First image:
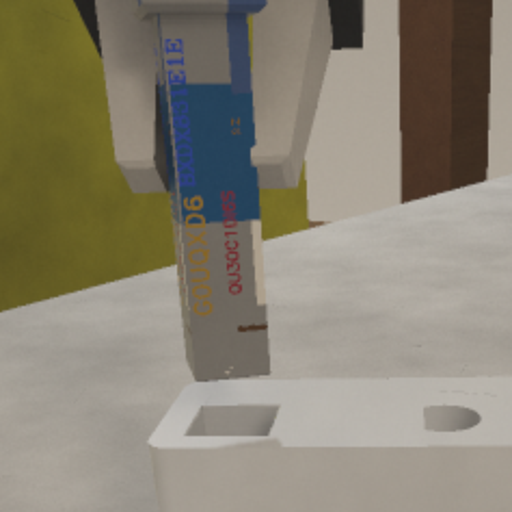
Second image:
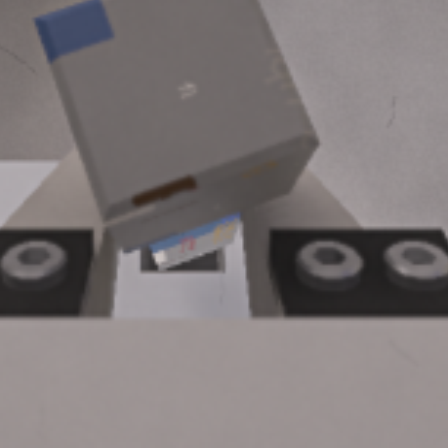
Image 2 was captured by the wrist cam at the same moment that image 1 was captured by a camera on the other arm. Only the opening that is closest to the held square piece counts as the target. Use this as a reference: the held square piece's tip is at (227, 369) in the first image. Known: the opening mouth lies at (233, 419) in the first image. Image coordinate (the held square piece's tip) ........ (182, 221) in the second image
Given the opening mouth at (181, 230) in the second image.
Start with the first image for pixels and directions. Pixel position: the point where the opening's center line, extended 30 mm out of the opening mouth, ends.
(218, 263)
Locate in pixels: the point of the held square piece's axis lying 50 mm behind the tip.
(202, 77)
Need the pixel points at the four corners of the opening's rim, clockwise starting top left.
(202, 406), (279, 405), (267, 435), (184, 435)
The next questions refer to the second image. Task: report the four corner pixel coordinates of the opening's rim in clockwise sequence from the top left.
(141, 190), (222, 190), (223, 272), (140, 272)
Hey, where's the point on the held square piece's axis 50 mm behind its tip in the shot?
(178, 162)
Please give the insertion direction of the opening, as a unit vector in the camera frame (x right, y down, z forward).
[0.01, 0.35, 0.94]
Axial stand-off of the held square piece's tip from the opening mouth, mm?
10 mm
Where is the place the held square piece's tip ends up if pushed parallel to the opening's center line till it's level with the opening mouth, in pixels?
(183, 230)
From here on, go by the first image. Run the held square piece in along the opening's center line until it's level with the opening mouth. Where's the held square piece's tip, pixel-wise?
(232, 419)
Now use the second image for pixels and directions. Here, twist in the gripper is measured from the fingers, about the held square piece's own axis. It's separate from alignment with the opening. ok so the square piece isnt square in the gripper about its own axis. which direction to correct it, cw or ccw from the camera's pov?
cw
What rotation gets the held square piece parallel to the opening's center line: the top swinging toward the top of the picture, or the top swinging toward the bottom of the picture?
Up
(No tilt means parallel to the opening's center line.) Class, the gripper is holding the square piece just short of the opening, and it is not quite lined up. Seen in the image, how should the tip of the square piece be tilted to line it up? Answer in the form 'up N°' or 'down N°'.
down 2°
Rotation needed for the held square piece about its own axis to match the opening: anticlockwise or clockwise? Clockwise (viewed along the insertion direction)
Clockwise
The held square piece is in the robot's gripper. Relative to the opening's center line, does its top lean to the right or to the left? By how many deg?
0°
